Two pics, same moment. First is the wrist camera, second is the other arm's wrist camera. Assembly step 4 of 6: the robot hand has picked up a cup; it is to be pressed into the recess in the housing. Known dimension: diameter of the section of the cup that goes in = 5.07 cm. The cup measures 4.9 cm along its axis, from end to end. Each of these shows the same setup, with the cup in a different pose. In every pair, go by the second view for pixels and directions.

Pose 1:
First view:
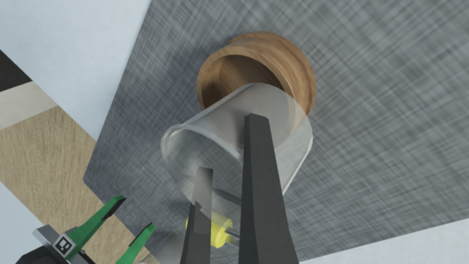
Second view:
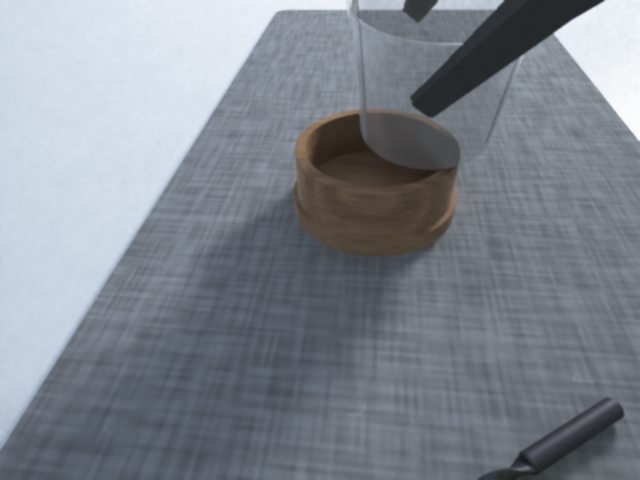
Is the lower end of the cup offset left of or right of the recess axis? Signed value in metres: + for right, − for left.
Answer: 0.0182

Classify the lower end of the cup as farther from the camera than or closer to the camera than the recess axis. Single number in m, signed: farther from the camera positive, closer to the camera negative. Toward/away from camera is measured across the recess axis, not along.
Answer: 0.0082

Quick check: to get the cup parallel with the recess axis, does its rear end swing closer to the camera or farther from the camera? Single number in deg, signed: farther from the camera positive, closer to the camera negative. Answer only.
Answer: 9.2

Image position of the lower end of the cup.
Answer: (425, 125)

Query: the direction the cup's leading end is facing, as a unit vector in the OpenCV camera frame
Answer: [0.06, 0.63, 0.77]

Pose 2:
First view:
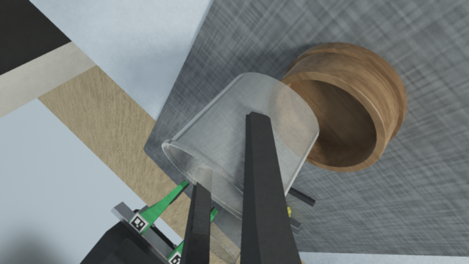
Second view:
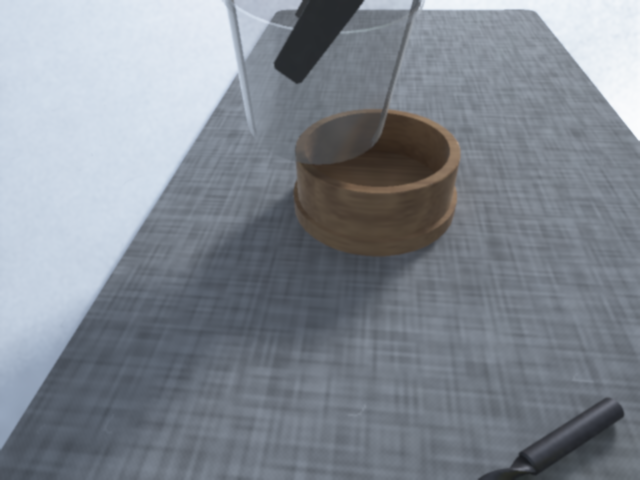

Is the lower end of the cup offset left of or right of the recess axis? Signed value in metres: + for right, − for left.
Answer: -0.0233

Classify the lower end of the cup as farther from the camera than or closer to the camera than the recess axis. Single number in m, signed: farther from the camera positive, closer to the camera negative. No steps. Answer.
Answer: -0.0017

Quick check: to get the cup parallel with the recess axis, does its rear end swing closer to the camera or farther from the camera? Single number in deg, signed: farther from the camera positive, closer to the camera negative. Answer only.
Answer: 11.0

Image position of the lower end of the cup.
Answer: (315, 116)

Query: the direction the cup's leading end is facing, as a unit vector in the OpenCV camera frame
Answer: [-0.05, 0.60, 0.80]

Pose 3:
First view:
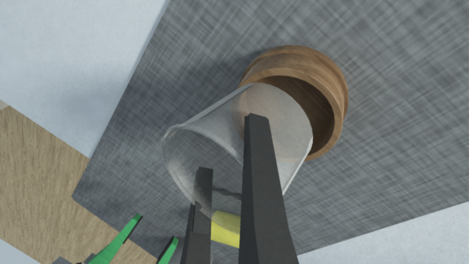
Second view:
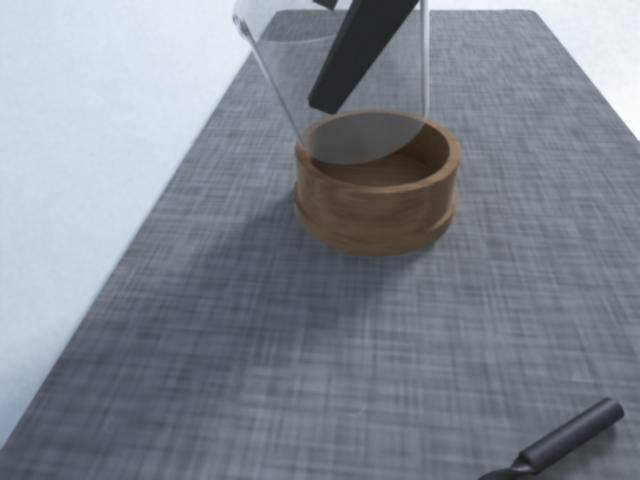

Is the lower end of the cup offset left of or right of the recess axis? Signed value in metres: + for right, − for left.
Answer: -0.0069

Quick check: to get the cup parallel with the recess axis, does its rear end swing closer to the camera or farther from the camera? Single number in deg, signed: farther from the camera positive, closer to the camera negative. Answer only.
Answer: 12.5

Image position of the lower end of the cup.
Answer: (359, 115)

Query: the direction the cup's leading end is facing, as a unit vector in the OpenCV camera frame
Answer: [0.25, 0.58, 0.77]

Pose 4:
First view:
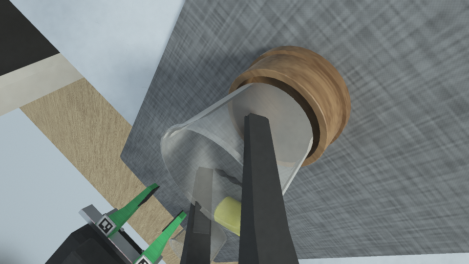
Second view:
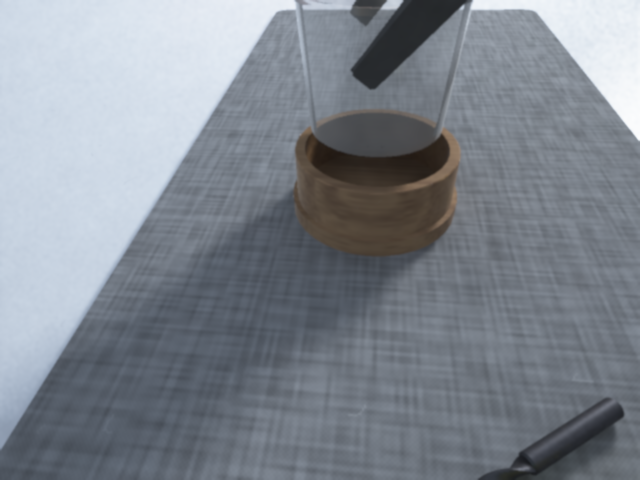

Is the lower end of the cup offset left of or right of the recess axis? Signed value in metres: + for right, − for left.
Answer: -0.0008

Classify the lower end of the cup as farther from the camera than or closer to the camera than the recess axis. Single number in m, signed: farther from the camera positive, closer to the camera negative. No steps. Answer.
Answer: 0.0041

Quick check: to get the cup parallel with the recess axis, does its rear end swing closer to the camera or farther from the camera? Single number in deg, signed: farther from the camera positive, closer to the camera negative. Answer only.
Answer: 0.1

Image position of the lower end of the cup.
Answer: (375, 122)

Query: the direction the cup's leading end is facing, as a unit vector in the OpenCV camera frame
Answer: [0.03, 0.74, 0.67]

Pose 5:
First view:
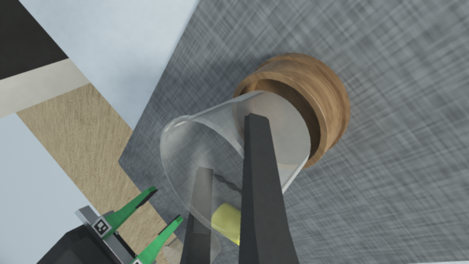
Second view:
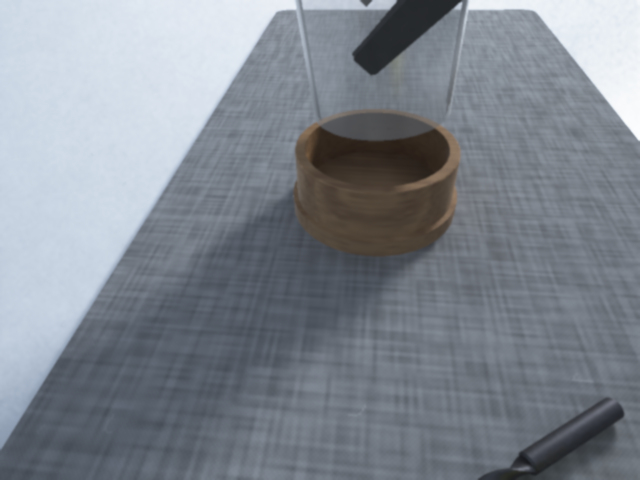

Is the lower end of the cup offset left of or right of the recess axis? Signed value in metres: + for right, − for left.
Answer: 0.0011

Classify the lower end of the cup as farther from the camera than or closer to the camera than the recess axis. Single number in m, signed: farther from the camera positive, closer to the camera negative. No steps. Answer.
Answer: 0.0035

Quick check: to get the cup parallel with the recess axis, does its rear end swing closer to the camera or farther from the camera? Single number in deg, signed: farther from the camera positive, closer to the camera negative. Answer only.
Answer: -2.7

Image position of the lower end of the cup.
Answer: (381, 109)

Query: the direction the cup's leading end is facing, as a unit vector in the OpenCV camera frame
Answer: [0.09, 0.78, 0.62]
